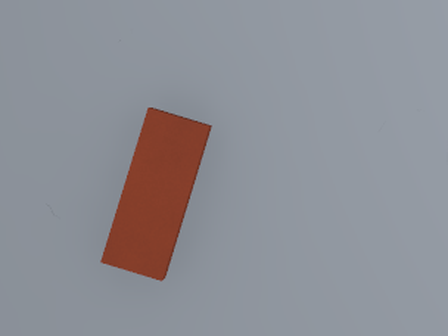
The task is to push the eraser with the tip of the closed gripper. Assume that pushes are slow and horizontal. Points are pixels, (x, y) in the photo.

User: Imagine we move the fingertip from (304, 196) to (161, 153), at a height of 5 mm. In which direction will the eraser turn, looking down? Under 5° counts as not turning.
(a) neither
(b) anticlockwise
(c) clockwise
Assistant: b

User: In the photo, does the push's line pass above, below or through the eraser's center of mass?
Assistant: Above it

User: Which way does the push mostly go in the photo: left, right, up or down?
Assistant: left
